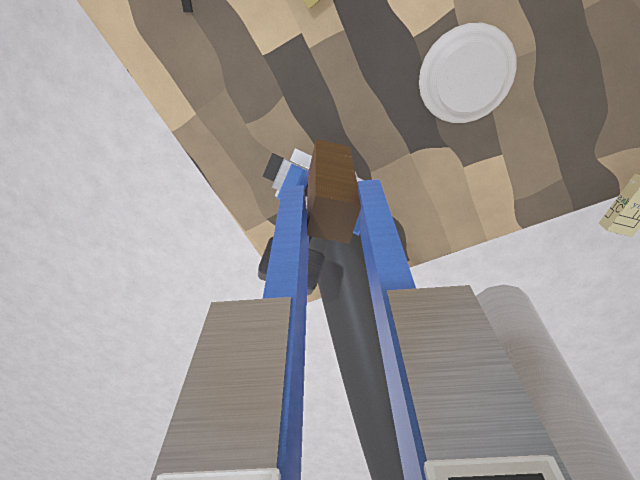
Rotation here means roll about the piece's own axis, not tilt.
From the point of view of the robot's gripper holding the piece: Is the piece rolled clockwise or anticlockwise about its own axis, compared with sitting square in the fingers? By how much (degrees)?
clockwise, 17.8°
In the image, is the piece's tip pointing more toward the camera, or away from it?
away
